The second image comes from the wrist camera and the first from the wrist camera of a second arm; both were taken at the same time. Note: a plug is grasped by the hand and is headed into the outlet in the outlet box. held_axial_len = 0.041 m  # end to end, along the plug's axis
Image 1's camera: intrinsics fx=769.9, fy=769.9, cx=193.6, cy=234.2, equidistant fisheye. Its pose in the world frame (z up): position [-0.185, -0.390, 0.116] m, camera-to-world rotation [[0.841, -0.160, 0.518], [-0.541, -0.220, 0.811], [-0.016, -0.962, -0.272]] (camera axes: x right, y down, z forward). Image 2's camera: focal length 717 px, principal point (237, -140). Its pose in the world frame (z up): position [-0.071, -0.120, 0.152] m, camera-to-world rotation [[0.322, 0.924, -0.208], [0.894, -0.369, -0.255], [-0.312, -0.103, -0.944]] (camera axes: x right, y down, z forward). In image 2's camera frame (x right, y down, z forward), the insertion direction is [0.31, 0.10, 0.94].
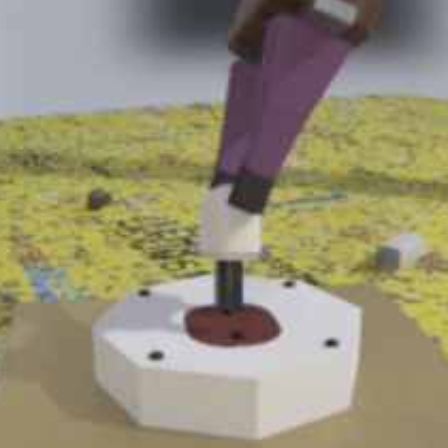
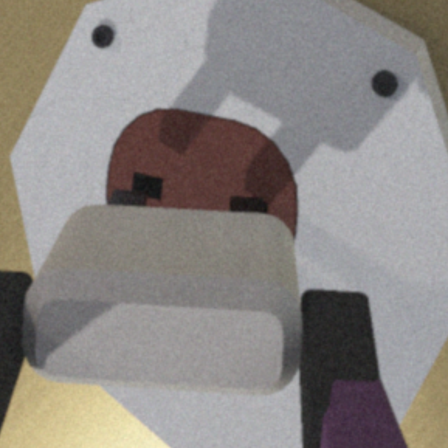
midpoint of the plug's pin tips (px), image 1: (228, 308)
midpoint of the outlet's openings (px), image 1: (231, 323)
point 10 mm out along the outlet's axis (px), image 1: (231, 296)
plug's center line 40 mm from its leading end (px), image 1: (228, 192)
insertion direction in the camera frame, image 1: [0.02, 0.96, 0.27]
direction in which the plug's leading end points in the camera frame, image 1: [0.00, 1.00, -0.03]
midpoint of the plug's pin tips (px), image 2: (188, 202)
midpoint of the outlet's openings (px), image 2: (197, 198)
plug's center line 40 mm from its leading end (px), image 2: (160, 338)
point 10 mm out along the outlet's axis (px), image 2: (177, 216)
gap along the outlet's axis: 5.7 mm
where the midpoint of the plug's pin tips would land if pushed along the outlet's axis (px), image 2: (199, 192)
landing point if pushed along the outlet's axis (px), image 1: (228, 323)

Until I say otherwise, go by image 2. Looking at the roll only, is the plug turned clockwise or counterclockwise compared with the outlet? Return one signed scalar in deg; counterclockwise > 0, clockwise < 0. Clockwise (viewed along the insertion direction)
3

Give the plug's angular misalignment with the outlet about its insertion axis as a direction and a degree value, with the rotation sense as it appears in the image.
anticlockwise 3 deg

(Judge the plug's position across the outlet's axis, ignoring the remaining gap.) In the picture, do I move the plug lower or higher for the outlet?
Move it lower in the picture.

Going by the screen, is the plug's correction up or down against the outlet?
The correction is down on the screen.

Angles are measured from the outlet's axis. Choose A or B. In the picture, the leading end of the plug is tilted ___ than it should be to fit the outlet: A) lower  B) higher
B

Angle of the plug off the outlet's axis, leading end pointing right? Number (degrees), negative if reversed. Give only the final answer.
-17
